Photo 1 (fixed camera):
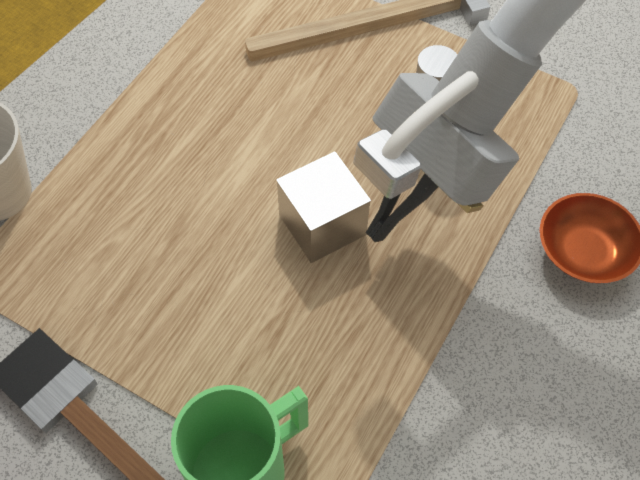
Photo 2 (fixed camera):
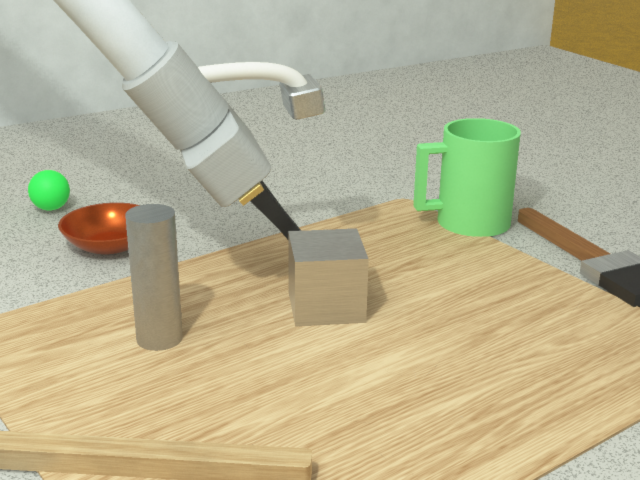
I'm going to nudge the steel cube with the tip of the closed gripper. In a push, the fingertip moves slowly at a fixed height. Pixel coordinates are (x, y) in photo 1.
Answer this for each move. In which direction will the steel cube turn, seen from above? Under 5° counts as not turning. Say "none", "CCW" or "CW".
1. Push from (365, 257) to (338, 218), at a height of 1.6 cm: CCW
